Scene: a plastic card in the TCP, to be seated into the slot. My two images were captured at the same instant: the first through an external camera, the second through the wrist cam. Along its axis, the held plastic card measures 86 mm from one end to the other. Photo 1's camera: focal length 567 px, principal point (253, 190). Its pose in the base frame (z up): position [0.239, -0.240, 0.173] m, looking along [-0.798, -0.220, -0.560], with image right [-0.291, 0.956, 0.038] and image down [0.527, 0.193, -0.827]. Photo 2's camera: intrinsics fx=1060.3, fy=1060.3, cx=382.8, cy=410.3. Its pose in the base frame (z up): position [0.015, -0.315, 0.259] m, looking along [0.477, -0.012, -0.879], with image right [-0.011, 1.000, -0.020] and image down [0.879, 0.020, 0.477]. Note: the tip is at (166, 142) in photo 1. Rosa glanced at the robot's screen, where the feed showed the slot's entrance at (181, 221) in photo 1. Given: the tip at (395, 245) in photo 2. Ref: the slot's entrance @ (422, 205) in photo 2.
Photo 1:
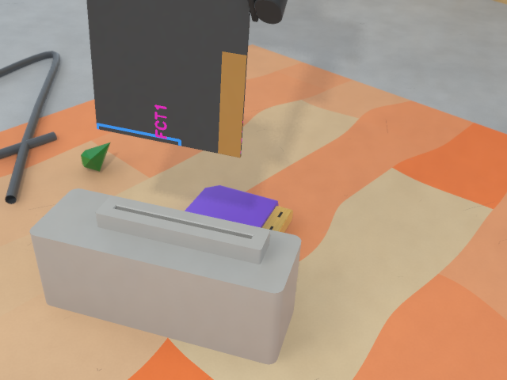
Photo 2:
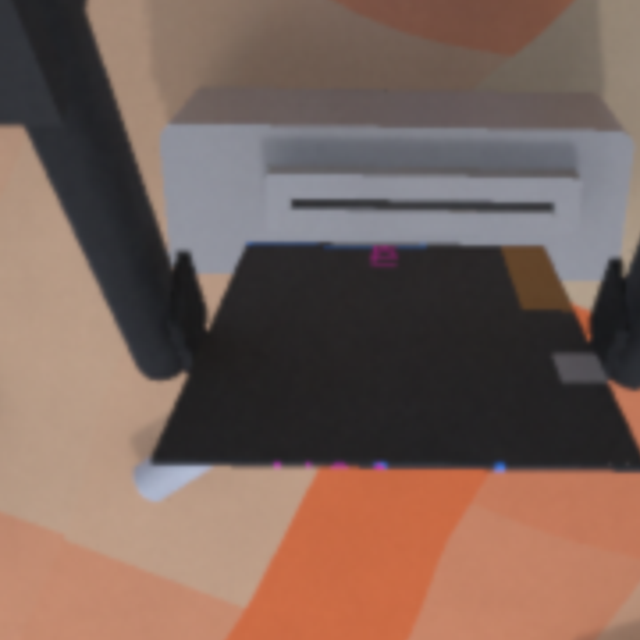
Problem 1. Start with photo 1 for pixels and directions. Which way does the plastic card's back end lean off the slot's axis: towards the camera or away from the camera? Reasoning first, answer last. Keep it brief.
If it were straight, the plastic card would be seen about 61° from end-on
It's seen about 64° from end-on
Its back end leans 64 - 61 = 3° away from the camera, so its tip points towards the camera
Answer: Away

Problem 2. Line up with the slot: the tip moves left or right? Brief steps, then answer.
Tip at (166, 142), slot at (181, 221)
Gap along the axis ≈ 31.3 mm
Pushed straight in, it lands at (170, 214)
Its miss has a component of 10.5 px left
Scale that way ≈ 2.68 px/mm
Offset = 10.5 / 2.68 = 3.9 mm
Answer: Right

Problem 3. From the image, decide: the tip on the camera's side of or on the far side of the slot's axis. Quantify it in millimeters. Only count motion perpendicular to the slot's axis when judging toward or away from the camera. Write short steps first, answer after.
Photo 1: tip at (166, 142), slot at (181, 221)
Photo 2: tip at (395, 245), slot at (422, 205)
Let g be the gap along the axis, d the offset away from photo 1's camera, and s the offset to the right in photo 1
s ≈ -3.9 mm
In photo 1 it looks 27.6 mm out along the axis: 0.8 g + 0.61 d + 0.01 s = 27.6
In photo 2 it looks 6.9 mm out along the axis: 0.3 g - 0.89 d - 0.34 s = 6.9
Solving: g = 31.3 mm, d = 4.3 mm
Answer: Far side, 4.3 mm
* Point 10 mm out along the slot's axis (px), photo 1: (180, 199)
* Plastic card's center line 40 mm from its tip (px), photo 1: (165, 27)
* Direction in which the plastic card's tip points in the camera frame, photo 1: [-0.07, 0.86, 0.51]
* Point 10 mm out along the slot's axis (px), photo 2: (423, 221)
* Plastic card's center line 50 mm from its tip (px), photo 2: (397, 345)
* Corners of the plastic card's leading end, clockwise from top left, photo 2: (254, 241), (536, 245), (536, 249), (255, 246)
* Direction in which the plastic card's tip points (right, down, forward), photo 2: [0.01, -0.42, 0.91]
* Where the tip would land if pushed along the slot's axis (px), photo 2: (397, 194)
